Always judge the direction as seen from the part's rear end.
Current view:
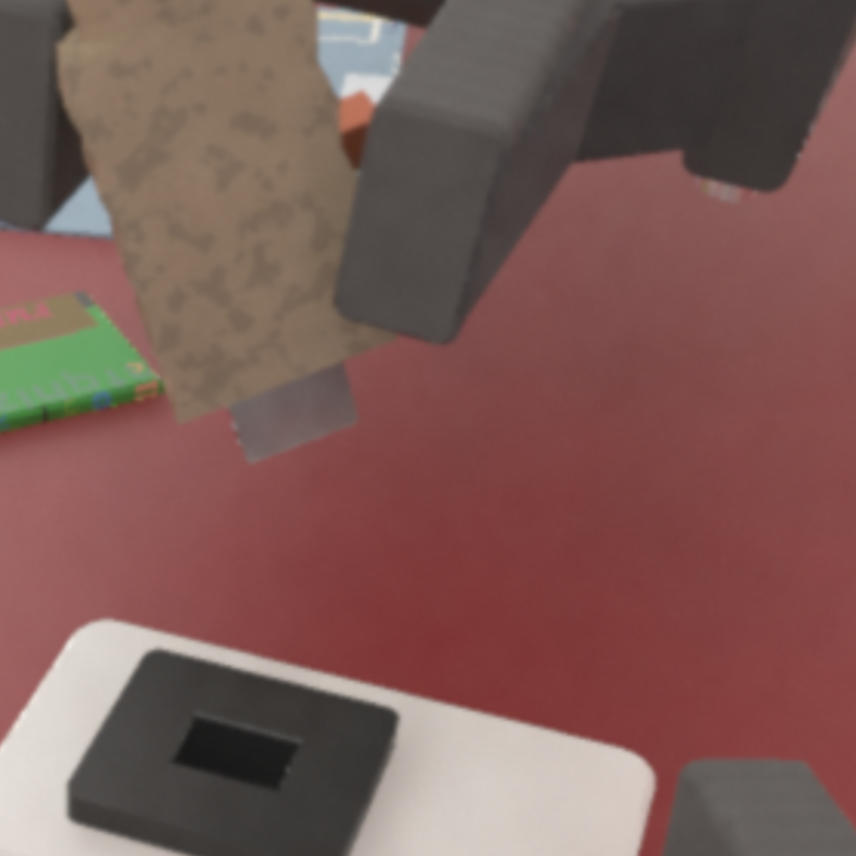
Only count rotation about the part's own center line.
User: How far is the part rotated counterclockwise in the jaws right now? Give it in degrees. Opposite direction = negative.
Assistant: 30.4

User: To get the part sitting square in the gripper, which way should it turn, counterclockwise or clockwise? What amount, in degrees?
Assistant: 30.4° clockwise

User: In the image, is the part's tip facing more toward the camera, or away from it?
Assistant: Away
